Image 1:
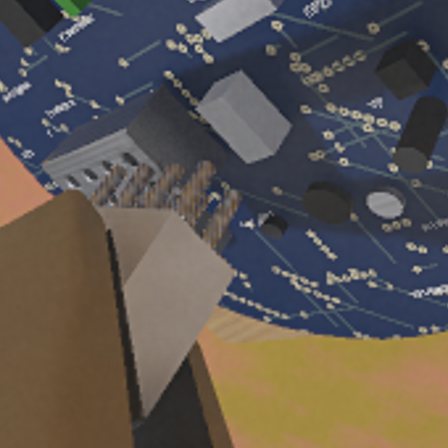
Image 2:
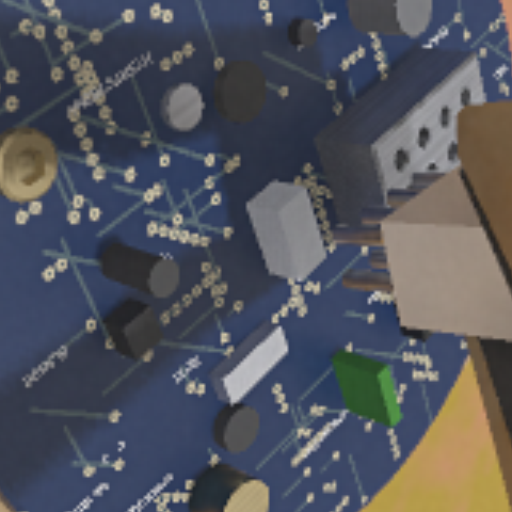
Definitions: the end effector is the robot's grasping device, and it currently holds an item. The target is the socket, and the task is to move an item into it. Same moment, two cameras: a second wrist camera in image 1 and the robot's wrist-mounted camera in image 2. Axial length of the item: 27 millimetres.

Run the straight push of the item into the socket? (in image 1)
No. Swing the item's tail end 4° left and 6° to the near side, pivoting on its tip. Turn it 11° counterclockwise, as seen from its tail end. Shift the item 5.9 mm left and 16.5 mm to the far side. Then slide it straight in.
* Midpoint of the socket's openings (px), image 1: (111, 185)
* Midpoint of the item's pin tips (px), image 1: (174, 182)
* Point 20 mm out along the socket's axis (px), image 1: (19, 292)
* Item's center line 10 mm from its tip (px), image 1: (129, 251)
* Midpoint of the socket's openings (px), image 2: (440, 144)
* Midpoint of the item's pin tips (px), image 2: (383, 227)
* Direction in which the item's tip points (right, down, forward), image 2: [-0.68, -0.02, 0.73]
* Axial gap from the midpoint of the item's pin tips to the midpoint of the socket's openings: 3.6 mm
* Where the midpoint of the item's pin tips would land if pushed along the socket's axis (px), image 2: (357, 221)
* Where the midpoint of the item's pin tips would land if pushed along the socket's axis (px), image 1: (190, 160)

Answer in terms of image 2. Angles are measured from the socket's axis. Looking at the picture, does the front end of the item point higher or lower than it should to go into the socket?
lower
